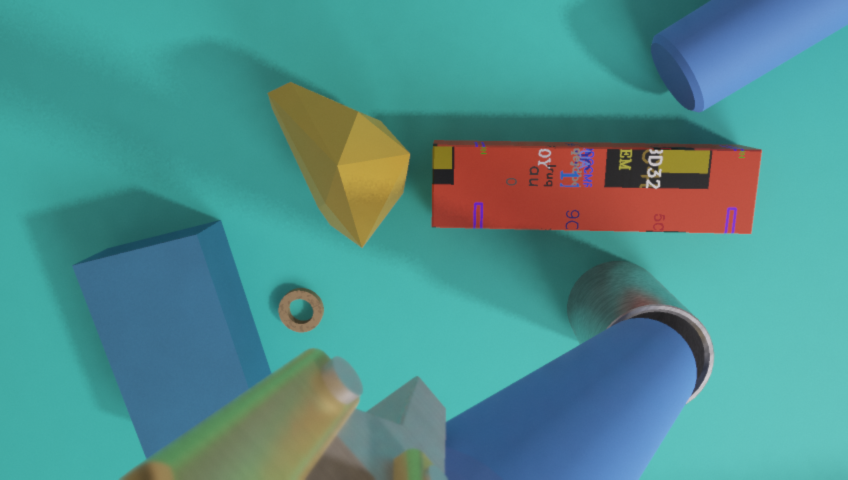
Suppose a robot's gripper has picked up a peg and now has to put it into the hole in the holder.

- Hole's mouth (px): (654, 360)
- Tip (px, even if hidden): (644, 366)
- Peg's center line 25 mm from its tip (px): (625, 384)
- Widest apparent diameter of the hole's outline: 104 px
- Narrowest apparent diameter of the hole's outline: 93 px
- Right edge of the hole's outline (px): (705, 361)
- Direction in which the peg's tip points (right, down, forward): [0.49, -0.03, 0.87]
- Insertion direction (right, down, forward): [0.04, -0.23, 0.97]
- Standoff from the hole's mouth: 7.7 mm
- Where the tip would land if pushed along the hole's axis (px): (637, 356)
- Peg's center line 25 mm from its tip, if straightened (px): (669, 404)
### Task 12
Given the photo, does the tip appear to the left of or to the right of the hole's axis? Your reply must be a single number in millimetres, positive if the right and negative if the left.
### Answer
-5.4
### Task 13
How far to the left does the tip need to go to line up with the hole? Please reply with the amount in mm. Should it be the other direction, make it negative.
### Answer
-5.4
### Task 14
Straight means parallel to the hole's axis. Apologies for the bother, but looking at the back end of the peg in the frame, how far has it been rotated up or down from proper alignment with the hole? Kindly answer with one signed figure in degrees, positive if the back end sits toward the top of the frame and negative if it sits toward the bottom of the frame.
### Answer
+10°
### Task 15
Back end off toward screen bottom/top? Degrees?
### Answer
Toward screen top, 10°
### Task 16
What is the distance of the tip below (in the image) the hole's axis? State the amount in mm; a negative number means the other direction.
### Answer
-1.3
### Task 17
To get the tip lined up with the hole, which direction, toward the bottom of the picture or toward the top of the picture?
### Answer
Down
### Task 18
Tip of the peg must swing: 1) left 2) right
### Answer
1
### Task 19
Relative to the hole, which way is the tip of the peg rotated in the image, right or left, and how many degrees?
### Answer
Right, 27 degrees
